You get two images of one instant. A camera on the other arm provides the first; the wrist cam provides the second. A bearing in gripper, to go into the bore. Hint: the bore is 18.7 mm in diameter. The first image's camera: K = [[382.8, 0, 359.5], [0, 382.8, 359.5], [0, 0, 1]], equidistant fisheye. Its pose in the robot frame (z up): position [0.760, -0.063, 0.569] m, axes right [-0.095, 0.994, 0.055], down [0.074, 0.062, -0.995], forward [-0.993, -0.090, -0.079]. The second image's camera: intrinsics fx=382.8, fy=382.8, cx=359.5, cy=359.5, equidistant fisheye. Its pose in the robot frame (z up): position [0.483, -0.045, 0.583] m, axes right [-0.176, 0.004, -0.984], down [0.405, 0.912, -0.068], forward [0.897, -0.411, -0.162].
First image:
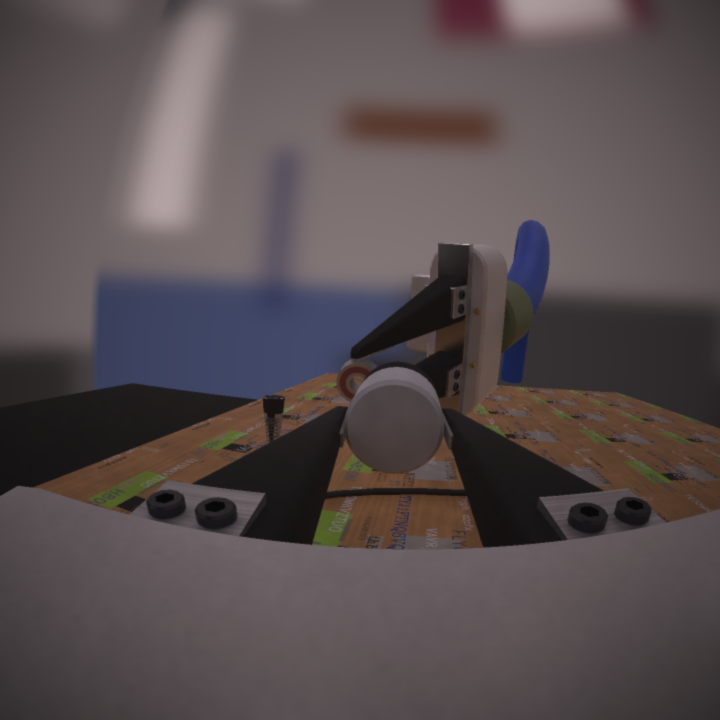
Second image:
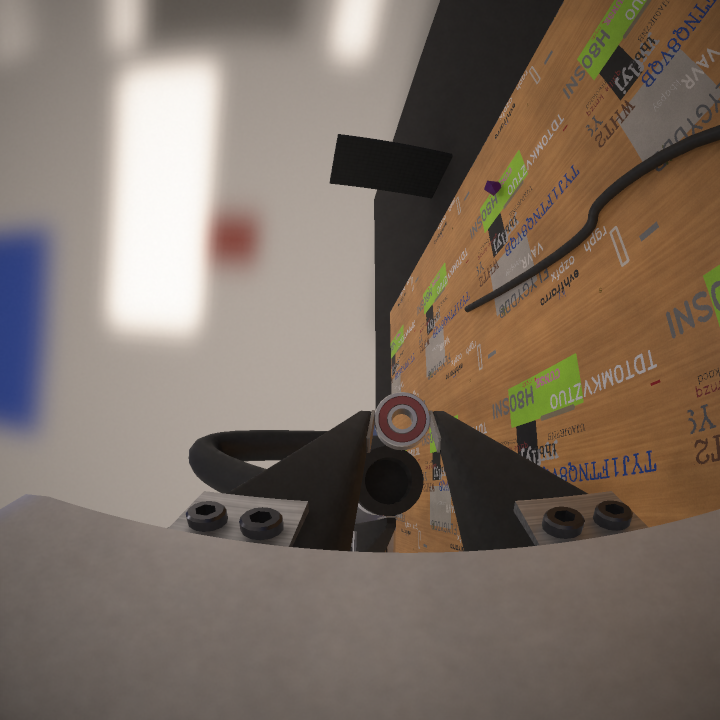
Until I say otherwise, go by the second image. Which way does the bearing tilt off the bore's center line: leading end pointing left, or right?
Right
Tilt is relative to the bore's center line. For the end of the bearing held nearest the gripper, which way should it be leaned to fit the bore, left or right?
right
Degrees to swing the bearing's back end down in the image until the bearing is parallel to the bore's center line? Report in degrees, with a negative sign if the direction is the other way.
-1
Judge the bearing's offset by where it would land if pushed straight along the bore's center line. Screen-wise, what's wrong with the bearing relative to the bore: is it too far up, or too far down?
It's too far up on the screen.
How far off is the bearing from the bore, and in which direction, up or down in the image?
17.2 mm up
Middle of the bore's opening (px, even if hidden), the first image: (397, 401)
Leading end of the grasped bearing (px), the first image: (357, 384)
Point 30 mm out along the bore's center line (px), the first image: (399, 382)
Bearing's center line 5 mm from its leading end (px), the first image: (359, 379)
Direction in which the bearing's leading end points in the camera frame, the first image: [-0.15, 0.32, -0.94]
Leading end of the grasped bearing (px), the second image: (401, 423)
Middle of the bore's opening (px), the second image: (388, 480)
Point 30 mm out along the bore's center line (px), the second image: (403, 473)
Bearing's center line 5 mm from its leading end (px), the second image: (402, 420)
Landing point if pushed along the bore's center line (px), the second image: (390, 437)
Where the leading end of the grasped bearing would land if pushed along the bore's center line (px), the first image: (348, 399)
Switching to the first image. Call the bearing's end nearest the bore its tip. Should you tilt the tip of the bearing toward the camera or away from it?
toward
